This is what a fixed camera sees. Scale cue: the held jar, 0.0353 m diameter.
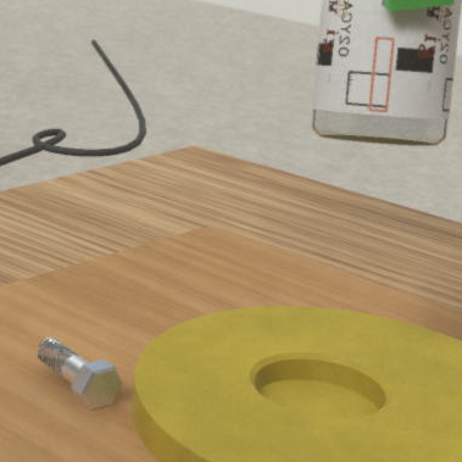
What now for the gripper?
Tilt the held jar's upper end 4° to the right and 10° toward the viewer, pivoting on its leading end. Shift the held jar 4.8 mm to the left and 5.4 mm away from the viewer. Then guide it straight in.
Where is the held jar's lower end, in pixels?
[377, 140]
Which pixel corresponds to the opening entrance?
[320, 383]
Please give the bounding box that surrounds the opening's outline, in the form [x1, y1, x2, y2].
[254, 354, 387, 415]
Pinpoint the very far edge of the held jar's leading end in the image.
[378, 137]
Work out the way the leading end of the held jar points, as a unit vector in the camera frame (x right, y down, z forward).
[-0.07, 0.98, 0.20]
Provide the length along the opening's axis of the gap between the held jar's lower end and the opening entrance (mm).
74.9 mm
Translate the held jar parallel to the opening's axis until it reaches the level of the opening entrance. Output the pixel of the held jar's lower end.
[335, 394]
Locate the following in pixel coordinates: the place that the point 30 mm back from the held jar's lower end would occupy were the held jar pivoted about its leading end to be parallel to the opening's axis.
[396, 24]
